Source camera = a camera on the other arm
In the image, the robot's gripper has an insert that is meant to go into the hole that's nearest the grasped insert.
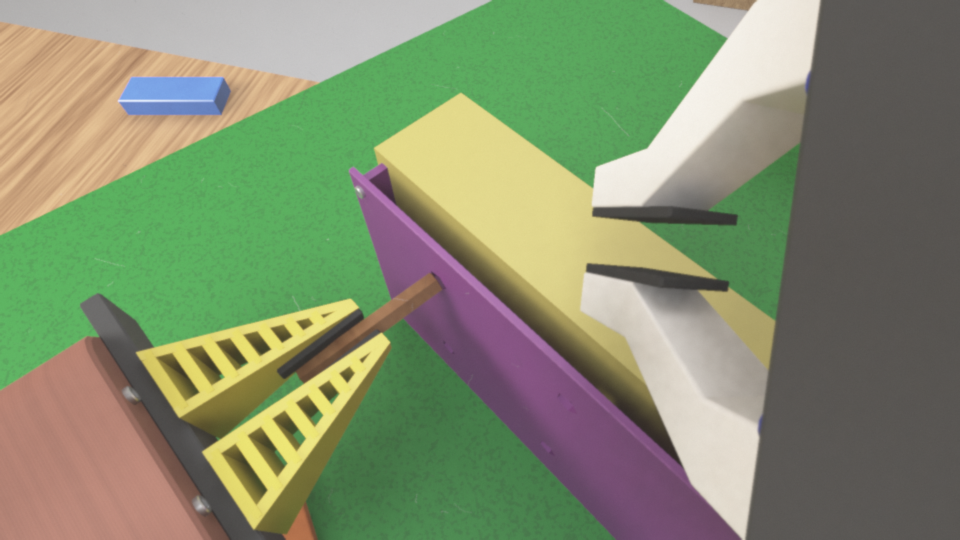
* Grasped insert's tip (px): (436,281)
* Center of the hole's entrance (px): (438,280)
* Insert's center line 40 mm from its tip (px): (328,358)
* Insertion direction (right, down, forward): [0.73, -0.59, 0.35]
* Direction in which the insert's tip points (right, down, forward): [0.79, -0.58, 0.20]

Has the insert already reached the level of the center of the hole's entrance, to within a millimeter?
Yes
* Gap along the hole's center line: 1 mm
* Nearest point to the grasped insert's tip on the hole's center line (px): (436,282)
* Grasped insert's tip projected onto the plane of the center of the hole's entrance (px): (438,279)
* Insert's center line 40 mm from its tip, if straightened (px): (331,364)

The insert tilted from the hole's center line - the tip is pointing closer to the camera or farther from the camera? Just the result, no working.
Closer

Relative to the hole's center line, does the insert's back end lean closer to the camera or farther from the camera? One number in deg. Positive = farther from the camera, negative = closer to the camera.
9.2

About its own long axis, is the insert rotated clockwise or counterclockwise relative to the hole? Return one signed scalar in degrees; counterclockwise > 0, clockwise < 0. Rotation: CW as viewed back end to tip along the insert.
-3.9
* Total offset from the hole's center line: 1 mm
